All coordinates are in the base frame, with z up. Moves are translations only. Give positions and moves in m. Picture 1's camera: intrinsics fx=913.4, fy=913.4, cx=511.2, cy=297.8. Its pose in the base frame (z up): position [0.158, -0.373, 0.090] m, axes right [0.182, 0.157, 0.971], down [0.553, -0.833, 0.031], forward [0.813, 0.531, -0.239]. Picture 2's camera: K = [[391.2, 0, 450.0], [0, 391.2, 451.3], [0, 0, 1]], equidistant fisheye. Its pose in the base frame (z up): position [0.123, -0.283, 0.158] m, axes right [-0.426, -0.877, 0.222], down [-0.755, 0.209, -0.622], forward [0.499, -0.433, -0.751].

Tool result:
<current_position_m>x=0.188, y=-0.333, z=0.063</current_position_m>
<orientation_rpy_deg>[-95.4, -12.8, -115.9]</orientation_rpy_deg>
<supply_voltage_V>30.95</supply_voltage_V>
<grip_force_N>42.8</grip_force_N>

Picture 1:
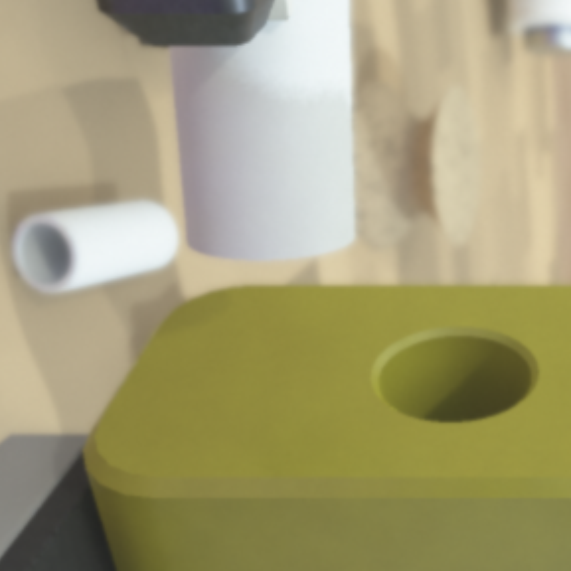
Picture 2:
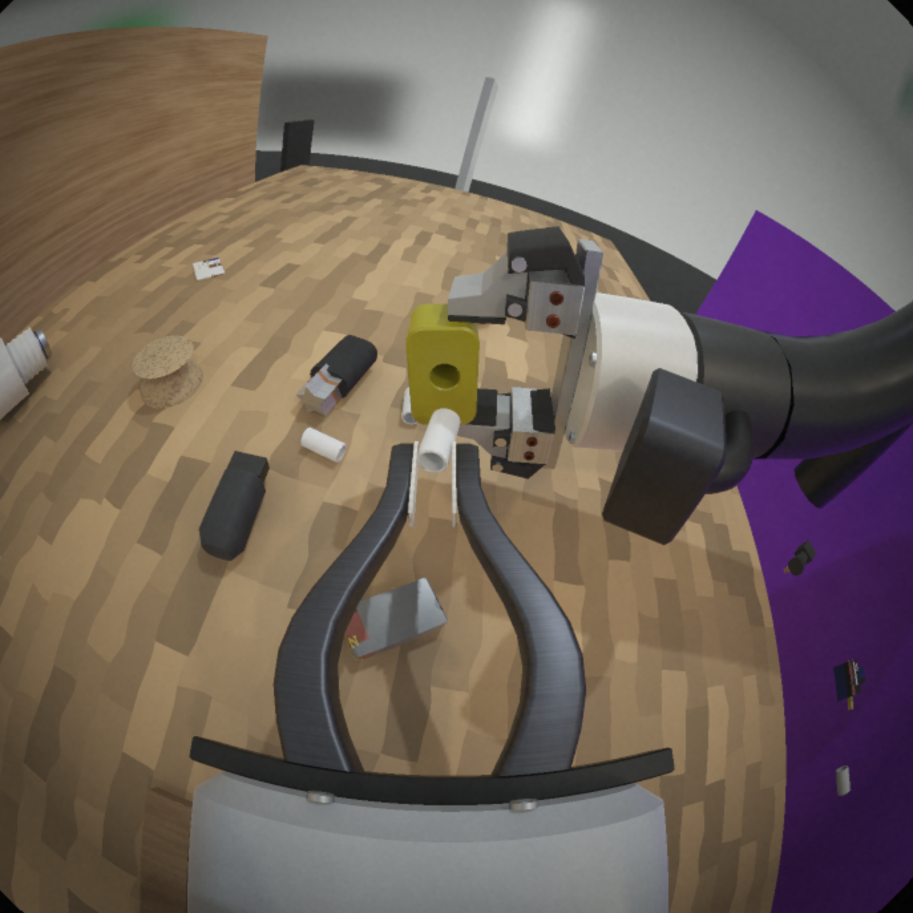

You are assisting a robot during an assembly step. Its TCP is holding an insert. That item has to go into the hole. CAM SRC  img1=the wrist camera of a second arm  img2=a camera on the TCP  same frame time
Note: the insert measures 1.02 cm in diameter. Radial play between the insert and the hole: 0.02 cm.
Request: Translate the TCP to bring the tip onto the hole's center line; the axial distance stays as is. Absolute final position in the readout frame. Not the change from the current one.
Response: x=0.190, y=-0.331, z=0.074
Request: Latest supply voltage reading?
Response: 30.95 V
